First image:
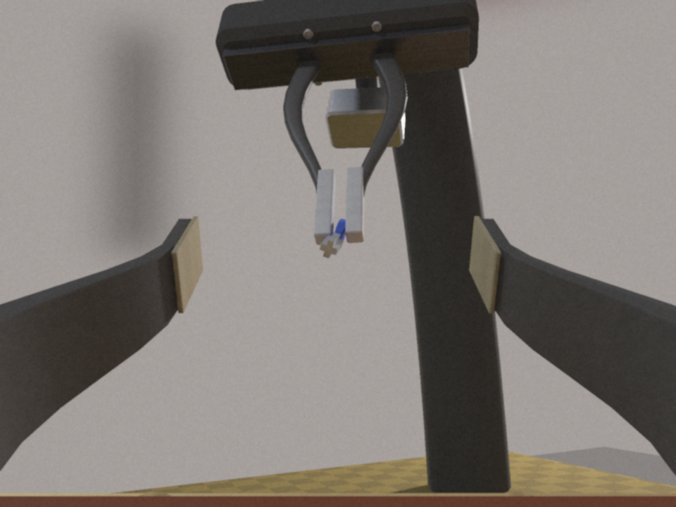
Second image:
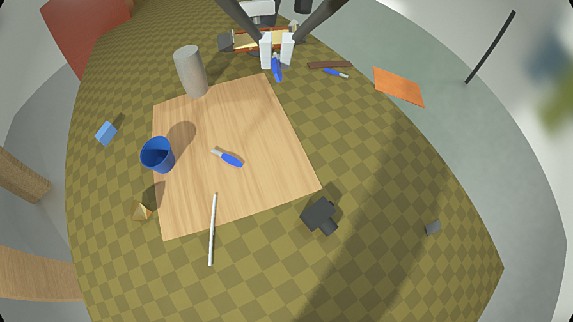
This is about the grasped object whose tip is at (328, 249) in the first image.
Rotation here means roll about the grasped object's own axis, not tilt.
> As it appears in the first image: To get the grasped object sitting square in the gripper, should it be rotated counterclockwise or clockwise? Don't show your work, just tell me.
Counterclockwise

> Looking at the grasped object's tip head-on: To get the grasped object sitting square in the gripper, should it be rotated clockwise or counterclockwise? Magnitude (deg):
22 degrees counterclockwise

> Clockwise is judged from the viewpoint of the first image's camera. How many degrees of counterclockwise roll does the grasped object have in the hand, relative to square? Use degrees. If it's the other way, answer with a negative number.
-22
